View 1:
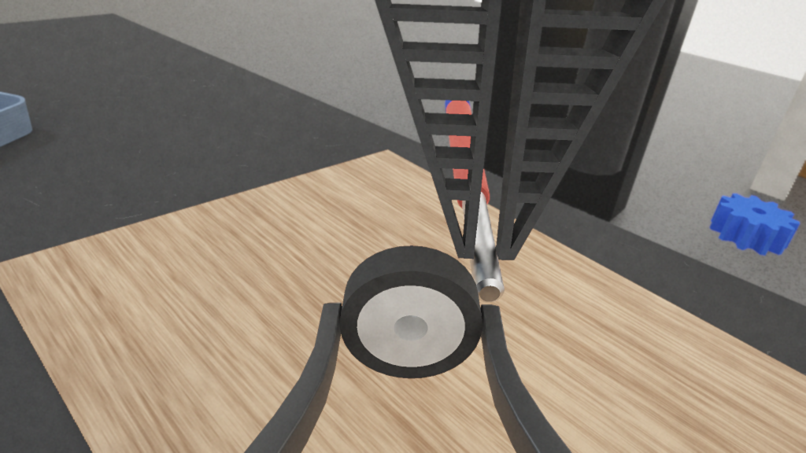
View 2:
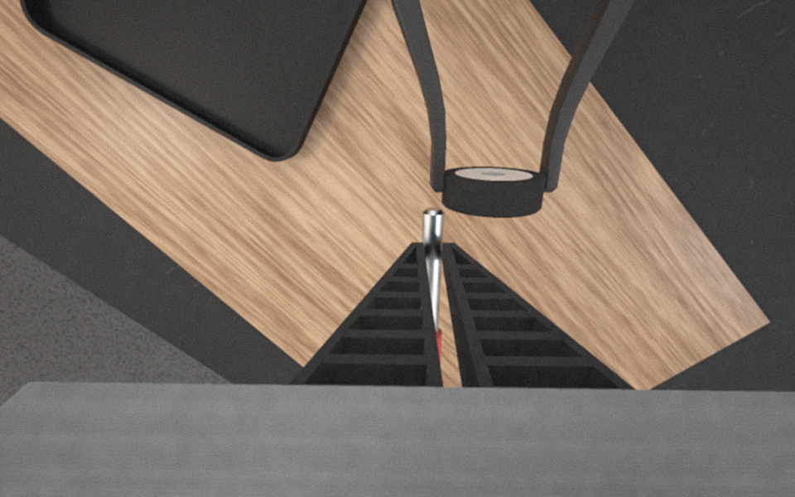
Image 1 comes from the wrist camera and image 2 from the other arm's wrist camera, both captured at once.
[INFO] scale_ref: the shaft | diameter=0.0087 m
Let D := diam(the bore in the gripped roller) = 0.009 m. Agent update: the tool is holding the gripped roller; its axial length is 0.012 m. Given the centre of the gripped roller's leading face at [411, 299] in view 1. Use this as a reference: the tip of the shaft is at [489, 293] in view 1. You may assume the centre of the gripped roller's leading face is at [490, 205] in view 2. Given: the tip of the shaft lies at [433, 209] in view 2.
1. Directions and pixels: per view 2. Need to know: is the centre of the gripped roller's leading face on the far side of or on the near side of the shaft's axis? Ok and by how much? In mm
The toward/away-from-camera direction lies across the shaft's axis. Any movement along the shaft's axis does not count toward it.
far side, 5.8 mm
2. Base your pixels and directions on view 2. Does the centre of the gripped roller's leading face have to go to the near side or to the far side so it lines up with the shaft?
near side
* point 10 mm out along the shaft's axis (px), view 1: [493, 317]
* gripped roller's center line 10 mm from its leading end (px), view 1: [410, 322]
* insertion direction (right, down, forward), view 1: [0.02, -0.53, 0.85]
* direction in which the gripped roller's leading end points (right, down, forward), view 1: [0.02, -0.53, 0.85]
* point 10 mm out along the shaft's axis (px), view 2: [434, 183]
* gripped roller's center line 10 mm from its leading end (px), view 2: [492, 179]
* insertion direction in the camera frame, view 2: [0.00, 0.93, 0.37]
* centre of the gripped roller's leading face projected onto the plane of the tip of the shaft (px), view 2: [489, 208]
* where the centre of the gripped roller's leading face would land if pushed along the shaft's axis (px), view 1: [411, 296]
